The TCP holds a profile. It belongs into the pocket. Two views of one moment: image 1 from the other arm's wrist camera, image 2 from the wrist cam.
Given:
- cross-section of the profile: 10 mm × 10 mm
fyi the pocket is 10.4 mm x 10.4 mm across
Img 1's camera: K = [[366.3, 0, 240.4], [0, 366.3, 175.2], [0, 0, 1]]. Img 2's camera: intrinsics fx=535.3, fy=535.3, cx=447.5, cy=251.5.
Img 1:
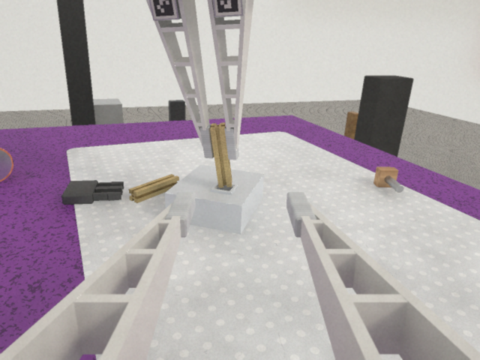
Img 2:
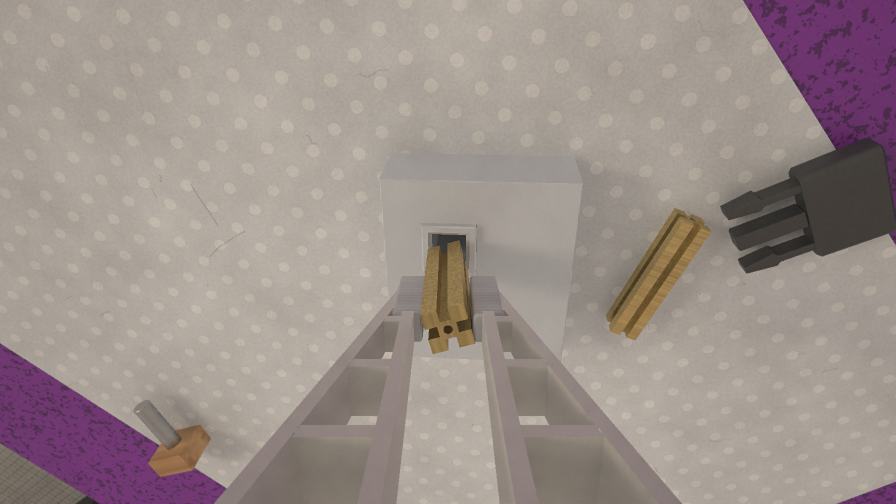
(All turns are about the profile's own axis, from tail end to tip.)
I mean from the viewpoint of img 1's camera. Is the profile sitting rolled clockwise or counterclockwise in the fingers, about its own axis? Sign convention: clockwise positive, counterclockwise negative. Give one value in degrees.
-16
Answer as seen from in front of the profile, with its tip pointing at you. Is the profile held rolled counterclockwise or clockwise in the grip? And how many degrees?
16 degrees clockwise
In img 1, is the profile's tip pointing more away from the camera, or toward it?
Away
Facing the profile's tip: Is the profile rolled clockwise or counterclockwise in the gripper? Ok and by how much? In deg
16 degrees clockwise
